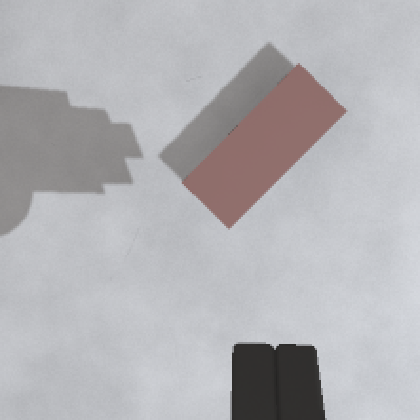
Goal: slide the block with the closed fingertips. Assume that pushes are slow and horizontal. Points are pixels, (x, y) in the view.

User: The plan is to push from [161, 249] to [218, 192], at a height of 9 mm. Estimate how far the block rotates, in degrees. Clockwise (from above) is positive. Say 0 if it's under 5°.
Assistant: 0
